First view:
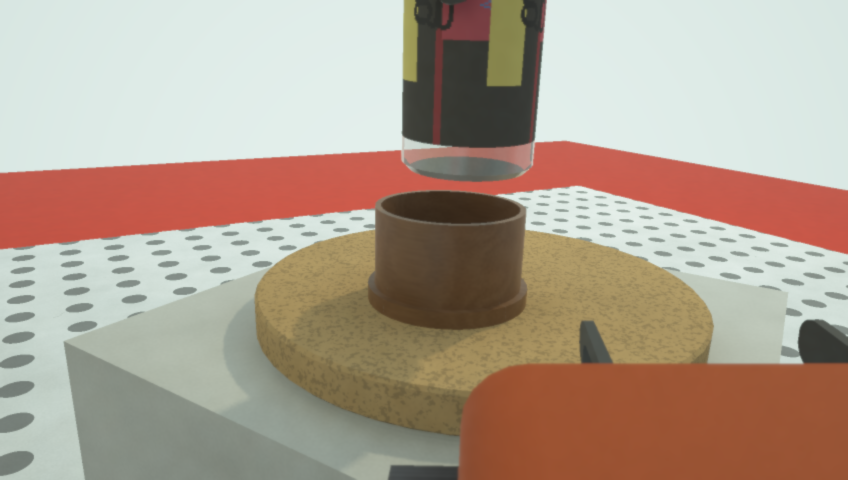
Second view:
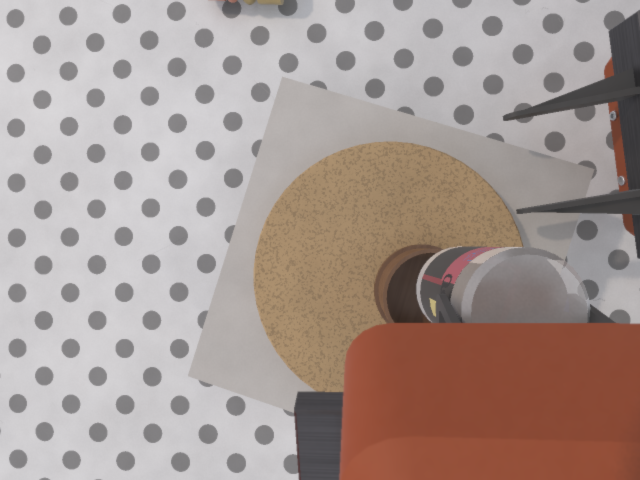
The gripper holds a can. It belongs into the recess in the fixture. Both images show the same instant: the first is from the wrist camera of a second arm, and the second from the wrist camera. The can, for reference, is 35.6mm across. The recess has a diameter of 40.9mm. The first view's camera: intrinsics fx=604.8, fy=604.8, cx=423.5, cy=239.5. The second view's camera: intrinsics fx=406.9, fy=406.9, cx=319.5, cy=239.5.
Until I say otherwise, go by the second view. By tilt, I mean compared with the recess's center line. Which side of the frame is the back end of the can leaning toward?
Right
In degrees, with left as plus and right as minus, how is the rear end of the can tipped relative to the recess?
-3°
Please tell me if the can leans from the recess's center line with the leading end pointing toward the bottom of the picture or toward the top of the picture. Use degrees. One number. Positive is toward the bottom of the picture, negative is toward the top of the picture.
0
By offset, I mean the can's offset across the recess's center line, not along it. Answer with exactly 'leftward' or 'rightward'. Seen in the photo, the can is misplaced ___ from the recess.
rightward
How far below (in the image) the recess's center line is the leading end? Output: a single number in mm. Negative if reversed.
-5
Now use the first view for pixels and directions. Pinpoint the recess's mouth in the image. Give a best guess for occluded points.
(450, 205)
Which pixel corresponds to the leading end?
(466, 167)
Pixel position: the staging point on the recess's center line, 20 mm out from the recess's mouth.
(453, 137)
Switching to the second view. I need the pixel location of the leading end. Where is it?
(457, 289)
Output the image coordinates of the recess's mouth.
(432, 298)
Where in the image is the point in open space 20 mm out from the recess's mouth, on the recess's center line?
(443, 304)
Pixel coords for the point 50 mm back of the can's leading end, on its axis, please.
(513, 307)
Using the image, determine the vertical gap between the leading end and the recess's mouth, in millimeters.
13 mm
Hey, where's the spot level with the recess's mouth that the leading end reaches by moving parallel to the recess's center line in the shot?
(449, 286)
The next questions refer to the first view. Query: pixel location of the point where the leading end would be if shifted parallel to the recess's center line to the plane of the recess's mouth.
(464, 213)
